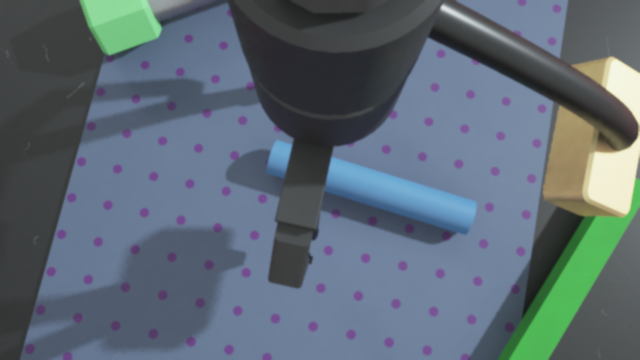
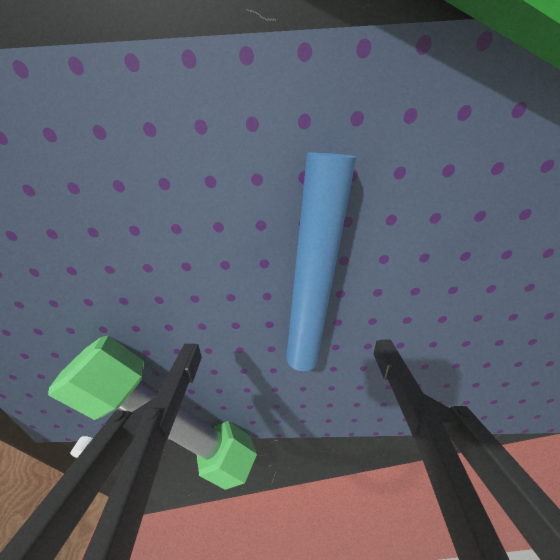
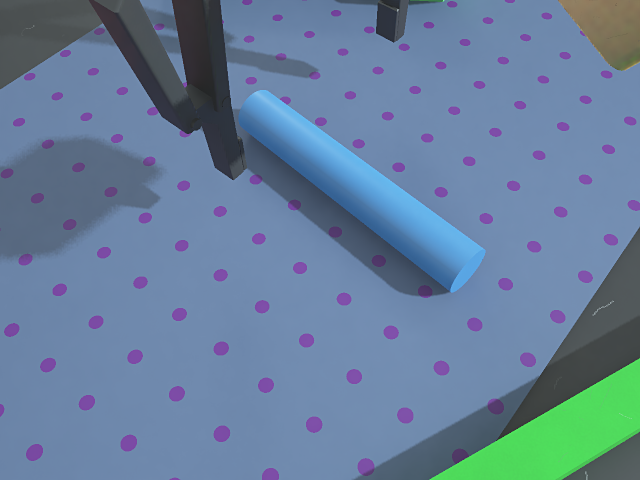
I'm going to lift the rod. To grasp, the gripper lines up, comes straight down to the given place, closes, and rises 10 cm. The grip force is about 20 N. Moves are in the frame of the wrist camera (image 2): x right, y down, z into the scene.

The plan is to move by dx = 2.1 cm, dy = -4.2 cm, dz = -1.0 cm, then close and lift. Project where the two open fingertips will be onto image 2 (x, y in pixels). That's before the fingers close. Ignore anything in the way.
(230, 282) and (417, 278)

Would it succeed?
No.

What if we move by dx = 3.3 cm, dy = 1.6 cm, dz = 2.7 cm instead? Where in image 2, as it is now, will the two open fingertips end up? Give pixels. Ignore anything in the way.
(257, 361) and (406, 359)

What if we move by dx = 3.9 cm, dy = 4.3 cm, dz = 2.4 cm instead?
(265, 399) and (416, 397)

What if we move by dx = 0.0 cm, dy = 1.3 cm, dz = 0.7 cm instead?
(203, 367) and (370, 364)

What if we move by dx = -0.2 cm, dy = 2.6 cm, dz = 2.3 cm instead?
(208, 377) and (359, 374)

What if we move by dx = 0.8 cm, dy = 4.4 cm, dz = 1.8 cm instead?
(219, 406) and (376, 404)
